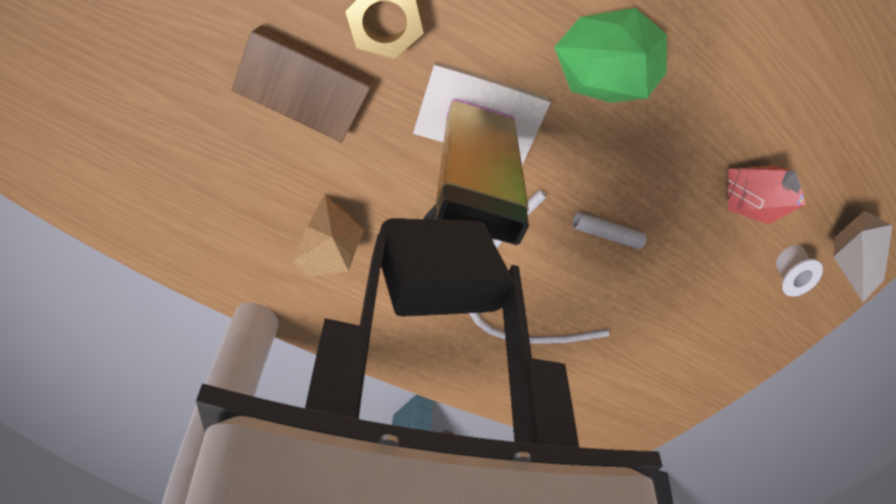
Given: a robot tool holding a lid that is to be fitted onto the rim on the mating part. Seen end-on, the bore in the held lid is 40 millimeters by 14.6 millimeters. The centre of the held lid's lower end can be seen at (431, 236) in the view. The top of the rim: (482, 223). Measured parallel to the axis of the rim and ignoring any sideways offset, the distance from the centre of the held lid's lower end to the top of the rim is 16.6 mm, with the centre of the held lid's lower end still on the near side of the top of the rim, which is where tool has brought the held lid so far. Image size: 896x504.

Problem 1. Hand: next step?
Swing the lid's tail end 20° left and 5° towards the camera, pivoting on its leading end. Move the lid 21 mm right and 5 mm away from the camera. Then push it straight on.

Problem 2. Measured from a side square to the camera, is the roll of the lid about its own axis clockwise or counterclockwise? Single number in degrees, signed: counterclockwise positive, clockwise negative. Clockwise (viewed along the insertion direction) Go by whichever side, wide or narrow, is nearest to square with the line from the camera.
-32

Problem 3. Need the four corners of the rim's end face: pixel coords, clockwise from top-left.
(443, 198), (530, 223), (518, 246), (434, 223)

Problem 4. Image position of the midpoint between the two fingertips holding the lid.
(445, 261)

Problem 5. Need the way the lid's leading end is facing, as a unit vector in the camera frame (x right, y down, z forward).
[-0.29, -0.69, 0.66]

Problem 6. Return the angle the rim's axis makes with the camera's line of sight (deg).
37

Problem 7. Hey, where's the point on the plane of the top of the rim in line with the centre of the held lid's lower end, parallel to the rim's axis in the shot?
(434, 211)

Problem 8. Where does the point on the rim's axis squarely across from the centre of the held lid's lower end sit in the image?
(483, 248)
